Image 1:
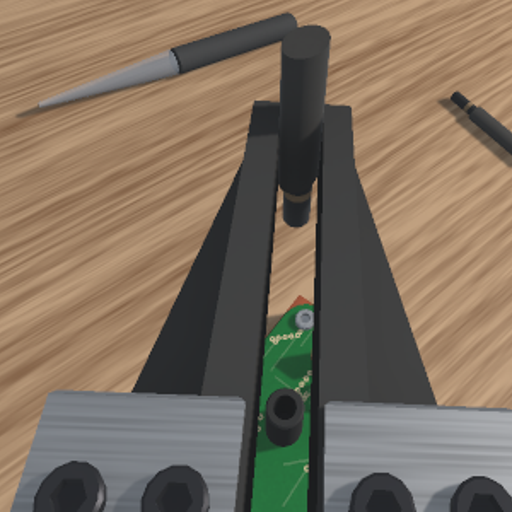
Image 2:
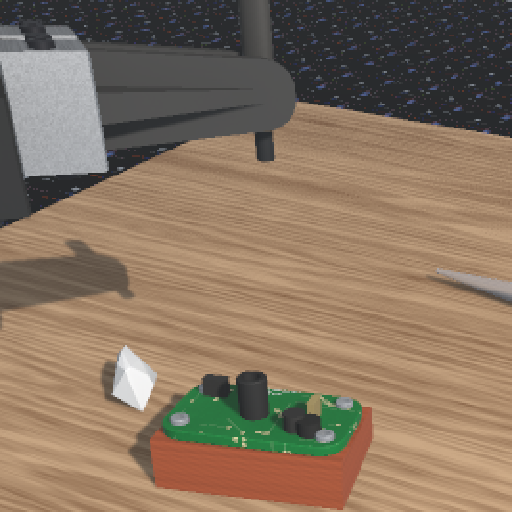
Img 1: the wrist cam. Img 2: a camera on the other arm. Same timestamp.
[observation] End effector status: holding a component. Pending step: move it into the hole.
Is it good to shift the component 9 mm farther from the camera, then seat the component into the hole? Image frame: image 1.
No. That move goes the wrong way. Shift the component 9 mm closer to the camera. Then guide it straight in.

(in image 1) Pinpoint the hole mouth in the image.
[284, 407]

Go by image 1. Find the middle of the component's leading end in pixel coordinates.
[296, 216]

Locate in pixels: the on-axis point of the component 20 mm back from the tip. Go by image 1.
[300, 133]

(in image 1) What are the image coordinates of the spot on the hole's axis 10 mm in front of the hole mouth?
[286, 388]

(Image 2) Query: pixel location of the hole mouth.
[251, 376]

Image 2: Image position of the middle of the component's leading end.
[265, 159]

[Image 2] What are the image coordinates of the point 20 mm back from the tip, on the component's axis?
[259, 72]

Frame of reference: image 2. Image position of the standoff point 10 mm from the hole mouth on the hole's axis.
[247, 343]

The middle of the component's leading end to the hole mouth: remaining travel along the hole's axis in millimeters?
58 mm

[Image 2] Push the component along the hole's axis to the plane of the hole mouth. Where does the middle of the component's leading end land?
[282, 371]

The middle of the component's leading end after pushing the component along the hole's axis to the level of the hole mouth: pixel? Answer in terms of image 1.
[287, 366]

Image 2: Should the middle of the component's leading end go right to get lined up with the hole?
no

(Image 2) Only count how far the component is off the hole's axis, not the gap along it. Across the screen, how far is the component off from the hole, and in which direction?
9 mm to the right
